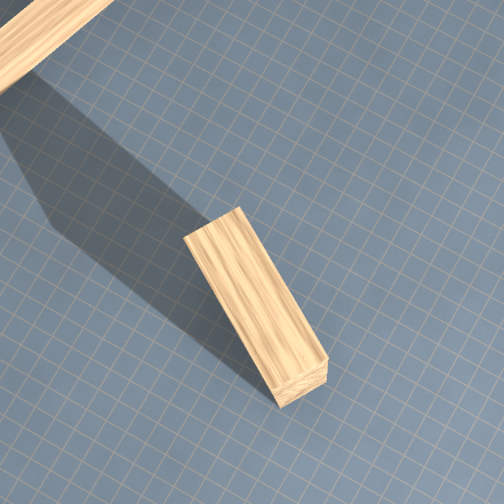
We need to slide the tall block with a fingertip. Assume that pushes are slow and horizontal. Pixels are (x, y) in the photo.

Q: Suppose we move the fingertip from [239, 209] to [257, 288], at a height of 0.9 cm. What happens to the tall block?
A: It slides along with almost no turn.
